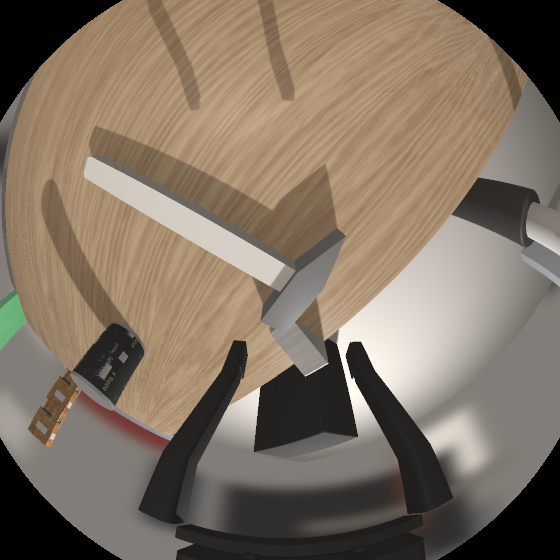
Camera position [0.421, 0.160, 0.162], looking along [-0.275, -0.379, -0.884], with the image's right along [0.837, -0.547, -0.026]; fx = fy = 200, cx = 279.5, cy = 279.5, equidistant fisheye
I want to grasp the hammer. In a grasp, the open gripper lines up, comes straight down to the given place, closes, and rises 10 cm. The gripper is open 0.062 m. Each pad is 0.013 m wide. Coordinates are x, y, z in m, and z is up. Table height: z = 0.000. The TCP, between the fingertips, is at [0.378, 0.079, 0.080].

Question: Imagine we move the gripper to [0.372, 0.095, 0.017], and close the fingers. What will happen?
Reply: A finger hits the hammer on the way in.

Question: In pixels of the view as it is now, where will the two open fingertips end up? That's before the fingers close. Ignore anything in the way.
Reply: [241, 283] and [315, 285]

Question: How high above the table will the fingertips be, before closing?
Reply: 0.017 m

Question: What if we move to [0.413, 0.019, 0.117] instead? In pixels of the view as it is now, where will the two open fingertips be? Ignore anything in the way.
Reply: [346, 422] and [424, 405]

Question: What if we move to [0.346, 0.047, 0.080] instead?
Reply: [241, 385] and [322, 387]
